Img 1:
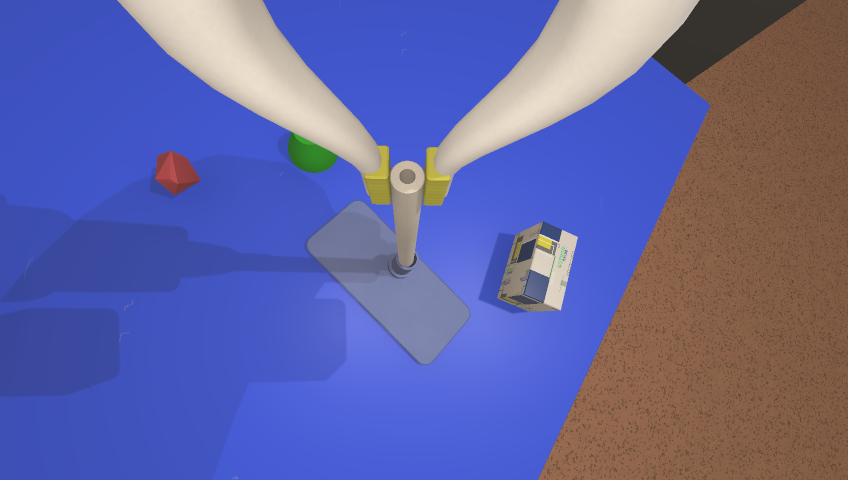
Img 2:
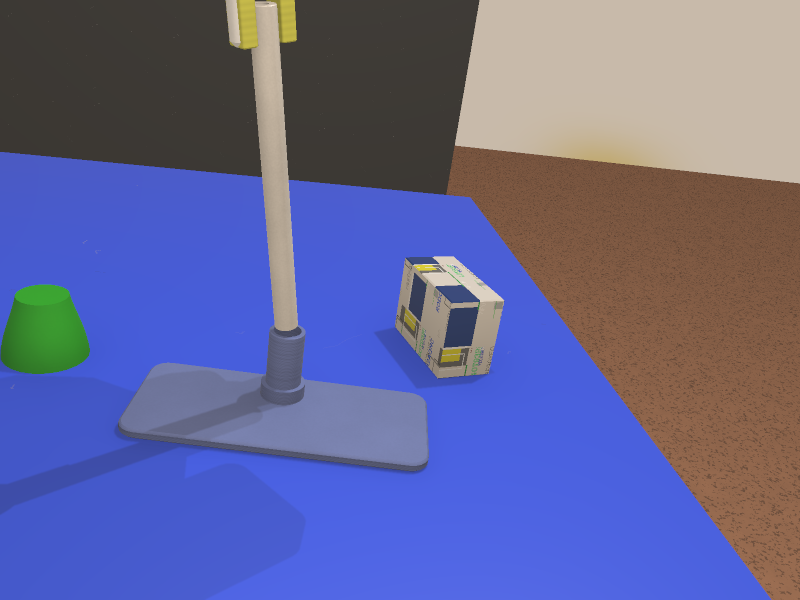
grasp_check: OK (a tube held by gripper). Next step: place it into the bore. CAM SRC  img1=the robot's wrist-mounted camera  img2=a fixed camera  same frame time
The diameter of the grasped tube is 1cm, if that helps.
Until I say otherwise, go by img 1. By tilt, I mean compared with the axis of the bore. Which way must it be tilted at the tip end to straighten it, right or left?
left
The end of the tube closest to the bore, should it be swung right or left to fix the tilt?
It should be swung left.
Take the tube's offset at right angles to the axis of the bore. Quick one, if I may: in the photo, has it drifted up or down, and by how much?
Down, 1 mm
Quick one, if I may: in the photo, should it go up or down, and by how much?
Up, 1 mm
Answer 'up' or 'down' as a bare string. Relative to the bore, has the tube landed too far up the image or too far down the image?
down
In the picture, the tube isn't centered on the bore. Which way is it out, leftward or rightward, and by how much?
Leftward, 2 mm
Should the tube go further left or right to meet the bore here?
right
